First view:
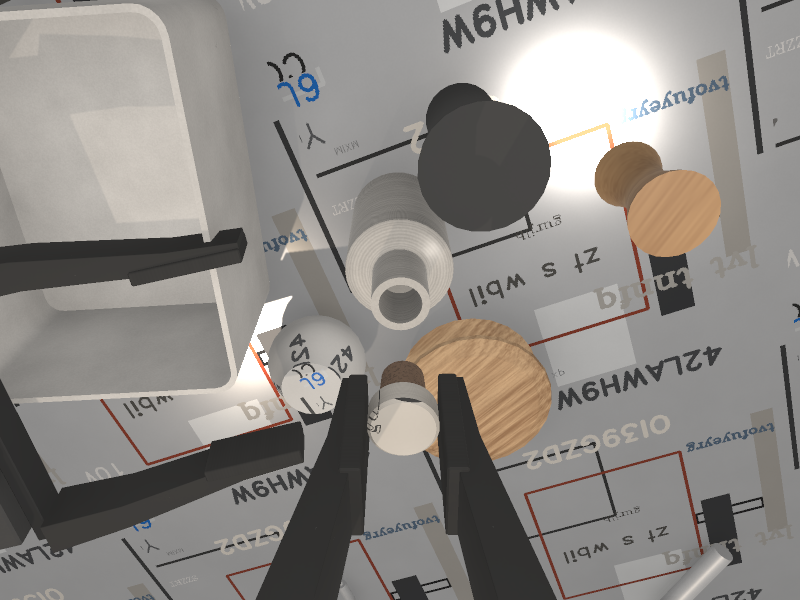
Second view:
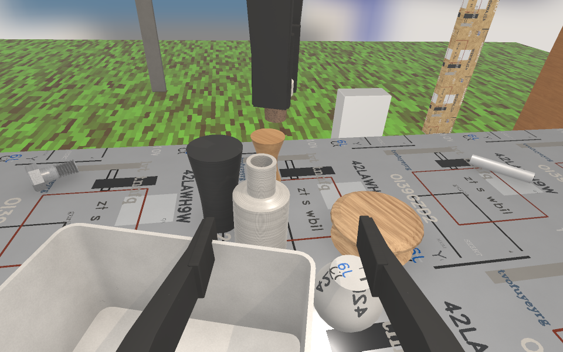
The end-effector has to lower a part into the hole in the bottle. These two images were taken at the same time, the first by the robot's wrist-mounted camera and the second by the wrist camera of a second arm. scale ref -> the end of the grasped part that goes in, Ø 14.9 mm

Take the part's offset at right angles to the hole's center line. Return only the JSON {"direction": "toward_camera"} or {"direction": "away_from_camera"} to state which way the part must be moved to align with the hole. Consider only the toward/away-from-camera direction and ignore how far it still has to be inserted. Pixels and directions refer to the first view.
{"direction": "toward_camera"}

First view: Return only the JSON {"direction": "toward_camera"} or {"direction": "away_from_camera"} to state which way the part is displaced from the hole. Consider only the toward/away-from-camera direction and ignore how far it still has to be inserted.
{"direction": "away_from_camera"}

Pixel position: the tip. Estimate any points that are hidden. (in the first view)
(402, 378)

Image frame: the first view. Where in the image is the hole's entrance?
(400, 304)

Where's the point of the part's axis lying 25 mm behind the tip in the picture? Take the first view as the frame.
(403, 428)

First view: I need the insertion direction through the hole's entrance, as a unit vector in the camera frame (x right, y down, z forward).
[0.00, -0.45, 0.89]

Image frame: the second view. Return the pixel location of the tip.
(275, 118)

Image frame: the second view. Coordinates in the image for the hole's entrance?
(261, 161)

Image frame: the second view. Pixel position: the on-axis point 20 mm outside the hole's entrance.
(261, 135)

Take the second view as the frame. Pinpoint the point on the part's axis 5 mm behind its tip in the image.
(275, 111)

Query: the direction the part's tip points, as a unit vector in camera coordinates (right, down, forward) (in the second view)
[-0.04, 0.82, 0.57]

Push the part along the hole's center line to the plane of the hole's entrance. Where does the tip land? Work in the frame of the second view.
(274, 162)

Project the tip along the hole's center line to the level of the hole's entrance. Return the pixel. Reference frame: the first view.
(401, 326)

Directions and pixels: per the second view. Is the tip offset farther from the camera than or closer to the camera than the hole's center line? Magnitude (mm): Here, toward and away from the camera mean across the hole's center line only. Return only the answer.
closer, 1.7 mm
